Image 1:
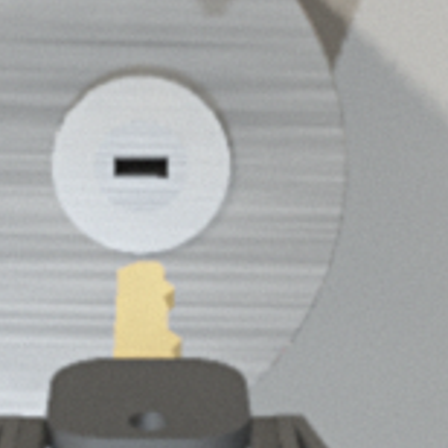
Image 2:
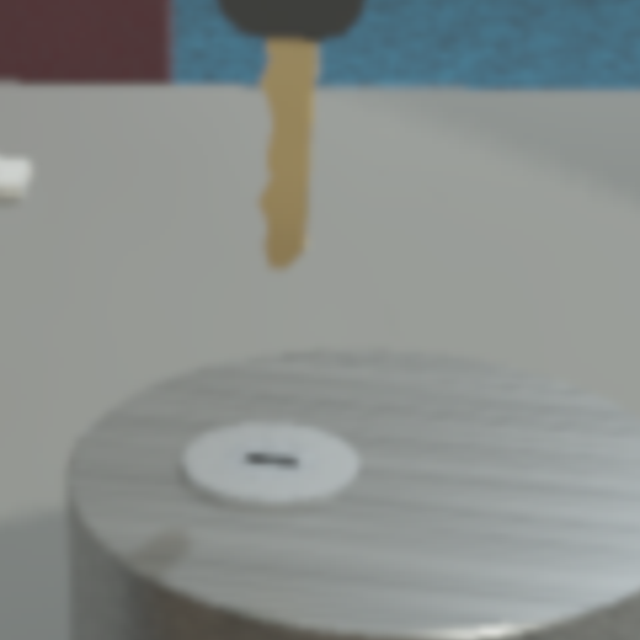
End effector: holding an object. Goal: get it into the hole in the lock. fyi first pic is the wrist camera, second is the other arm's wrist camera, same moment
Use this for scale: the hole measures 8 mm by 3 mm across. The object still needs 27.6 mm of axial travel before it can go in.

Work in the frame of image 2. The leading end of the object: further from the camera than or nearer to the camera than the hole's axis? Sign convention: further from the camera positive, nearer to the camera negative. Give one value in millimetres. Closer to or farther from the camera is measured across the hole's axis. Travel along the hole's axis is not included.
6.8
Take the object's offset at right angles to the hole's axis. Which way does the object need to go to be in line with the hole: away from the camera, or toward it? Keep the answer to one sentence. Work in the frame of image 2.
It needs to go toward the camera.
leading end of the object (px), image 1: [148, 271]
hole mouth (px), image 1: [141, 167]
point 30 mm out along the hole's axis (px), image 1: [143, 224]
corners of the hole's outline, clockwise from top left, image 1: [113, 155], [169, 157], [168, 178], [112, 176]
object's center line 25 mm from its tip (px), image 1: [148, 344]
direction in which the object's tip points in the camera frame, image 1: [0.00, -0.40, 0.92]
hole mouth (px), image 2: [271, 460]
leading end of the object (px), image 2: [278, 266]
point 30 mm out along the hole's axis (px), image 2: [276, 266]
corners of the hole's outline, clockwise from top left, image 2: [245, 453], [299, 458], [296, 467], [242, 462]
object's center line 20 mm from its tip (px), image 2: [285, 129]
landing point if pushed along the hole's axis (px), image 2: [273, 440]
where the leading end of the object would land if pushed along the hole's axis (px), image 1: [145, 213]
